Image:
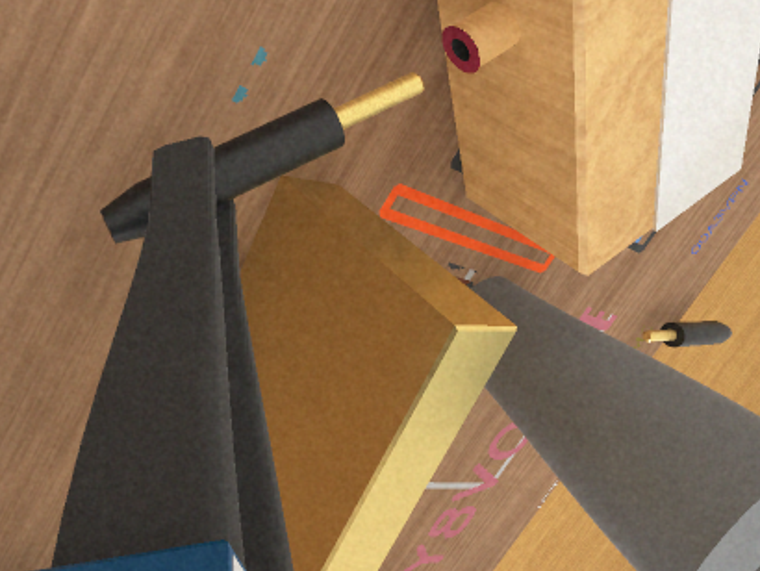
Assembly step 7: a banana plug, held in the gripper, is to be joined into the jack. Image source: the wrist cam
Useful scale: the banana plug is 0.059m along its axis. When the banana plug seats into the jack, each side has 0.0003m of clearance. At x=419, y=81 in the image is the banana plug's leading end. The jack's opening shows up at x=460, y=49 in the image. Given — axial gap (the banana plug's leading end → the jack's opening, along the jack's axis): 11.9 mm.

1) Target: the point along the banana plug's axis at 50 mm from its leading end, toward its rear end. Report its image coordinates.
x=160, y=202
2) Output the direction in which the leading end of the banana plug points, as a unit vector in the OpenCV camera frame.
[0.89, -0.42, 0.20]
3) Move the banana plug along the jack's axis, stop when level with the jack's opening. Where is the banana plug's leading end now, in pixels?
x=471, y=48
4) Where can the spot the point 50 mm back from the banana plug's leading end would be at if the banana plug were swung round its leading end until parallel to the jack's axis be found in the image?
x=177, y=234
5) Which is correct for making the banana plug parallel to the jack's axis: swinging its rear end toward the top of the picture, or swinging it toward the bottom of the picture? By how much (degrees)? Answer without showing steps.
Down, 7°
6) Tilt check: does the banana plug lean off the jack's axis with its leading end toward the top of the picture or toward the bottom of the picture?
Down
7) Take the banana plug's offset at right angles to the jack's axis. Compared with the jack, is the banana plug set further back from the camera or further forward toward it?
Further forward
